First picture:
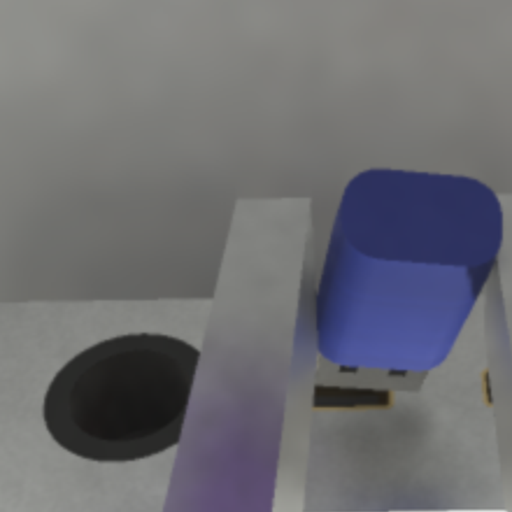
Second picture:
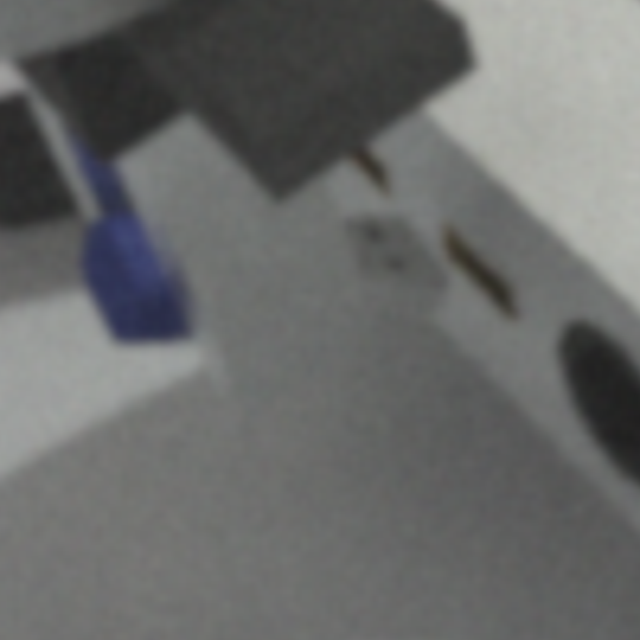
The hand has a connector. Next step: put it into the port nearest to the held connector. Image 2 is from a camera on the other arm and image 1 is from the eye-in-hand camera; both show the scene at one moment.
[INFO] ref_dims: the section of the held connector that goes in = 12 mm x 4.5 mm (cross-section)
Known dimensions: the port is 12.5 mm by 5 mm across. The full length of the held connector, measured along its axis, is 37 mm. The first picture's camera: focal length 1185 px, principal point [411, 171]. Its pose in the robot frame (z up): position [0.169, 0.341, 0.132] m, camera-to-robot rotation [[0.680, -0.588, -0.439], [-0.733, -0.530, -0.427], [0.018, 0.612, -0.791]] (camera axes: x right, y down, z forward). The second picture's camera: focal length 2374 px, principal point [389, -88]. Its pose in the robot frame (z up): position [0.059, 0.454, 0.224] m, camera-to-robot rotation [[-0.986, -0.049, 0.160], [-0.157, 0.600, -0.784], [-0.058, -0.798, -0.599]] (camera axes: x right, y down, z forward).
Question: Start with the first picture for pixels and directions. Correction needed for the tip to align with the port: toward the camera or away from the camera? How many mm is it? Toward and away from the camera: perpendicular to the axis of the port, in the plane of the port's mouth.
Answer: Away, 1.4 mm

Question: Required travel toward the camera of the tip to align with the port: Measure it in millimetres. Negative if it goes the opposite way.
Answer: -1.4

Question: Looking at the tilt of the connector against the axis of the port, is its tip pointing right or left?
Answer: Left

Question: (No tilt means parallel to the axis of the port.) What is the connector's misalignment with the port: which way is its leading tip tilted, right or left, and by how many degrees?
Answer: Left, 8 degrees

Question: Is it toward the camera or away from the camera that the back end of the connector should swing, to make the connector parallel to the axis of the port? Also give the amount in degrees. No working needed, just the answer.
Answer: Away, 22°

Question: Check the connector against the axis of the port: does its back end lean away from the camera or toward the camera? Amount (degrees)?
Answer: Toward, 22°

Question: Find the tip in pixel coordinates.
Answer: [366, 370]

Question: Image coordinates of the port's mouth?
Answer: [335, 390]

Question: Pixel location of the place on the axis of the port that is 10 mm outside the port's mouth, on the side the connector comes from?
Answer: [331, 328]

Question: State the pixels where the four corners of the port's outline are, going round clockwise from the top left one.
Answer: [282, 375], [390, 373], [390, 406], [279, 408]

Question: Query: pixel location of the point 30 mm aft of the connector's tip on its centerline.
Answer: [410, 250]

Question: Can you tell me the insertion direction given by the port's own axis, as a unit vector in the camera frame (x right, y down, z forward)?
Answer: [0.01, 0.79, 0.61]

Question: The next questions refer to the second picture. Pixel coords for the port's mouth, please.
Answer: [479, 272]

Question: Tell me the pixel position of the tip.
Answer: [423, 263]

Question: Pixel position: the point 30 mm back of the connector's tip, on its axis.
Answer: [167, 276]

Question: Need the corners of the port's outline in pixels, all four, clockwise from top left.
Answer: [444, 222], [513, 289], [514, 322], [446, 255]

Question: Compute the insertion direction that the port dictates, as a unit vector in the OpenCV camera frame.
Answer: [0.83, -0.38, 0.42]

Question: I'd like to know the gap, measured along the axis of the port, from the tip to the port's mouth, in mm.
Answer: 4.6 mm

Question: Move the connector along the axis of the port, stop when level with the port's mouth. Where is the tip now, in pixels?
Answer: [458, 244]

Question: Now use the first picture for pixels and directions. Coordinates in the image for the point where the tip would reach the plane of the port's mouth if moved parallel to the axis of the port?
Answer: [367, 397]

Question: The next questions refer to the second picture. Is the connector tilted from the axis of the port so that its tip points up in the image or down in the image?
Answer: Down

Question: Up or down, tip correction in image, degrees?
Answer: Up 21°

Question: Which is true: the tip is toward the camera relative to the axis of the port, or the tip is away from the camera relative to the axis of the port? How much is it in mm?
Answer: Away, 1.4 mm

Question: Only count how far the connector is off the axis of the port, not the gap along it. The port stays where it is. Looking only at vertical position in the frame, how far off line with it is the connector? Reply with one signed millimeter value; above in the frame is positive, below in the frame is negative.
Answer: +3.6 mm
